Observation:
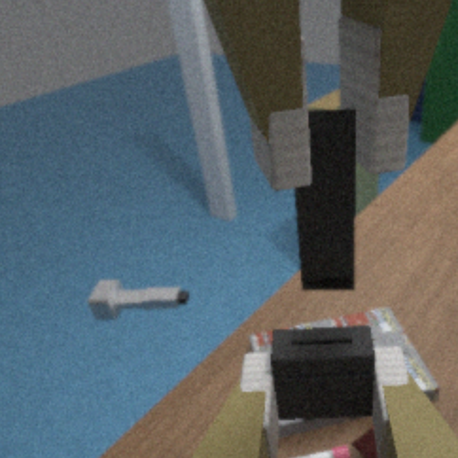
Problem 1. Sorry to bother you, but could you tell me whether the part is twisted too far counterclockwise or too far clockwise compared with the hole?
Clockwise
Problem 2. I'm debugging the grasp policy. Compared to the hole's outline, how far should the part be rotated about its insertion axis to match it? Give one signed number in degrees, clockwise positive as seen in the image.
-6°
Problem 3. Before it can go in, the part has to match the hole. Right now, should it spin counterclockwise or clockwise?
counterclockwise
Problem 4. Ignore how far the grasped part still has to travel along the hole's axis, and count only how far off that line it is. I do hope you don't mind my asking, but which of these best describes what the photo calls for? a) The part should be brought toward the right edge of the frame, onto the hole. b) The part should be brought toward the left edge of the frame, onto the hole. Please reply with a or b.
b
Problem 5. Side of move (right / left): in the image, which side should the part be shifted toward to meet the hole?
Left
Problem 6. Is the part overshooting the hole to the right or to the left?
right
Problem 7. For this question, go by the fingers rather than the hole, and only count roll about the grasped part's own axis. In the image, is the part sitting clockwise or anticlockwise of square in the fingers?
clockwise
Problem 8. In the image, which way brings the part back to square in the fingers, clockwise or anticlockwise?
anticlockwise
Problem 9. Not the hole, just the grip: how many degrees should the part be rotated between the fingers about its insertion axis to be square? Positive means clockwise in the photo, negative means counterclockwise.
-22°
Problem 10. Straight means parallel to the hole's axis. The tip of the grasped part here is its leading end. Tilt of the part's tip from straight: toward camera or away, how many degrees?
Toward, 3°
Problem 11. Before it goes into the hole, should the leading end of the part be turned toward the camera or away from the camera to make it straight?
away
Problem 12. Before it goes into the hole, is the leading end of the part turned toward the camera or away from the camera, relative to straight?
toward
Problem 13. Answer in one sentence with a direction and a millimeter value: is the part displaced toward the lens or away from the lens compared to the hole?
It is displaced 12.6 mm away from the lens.
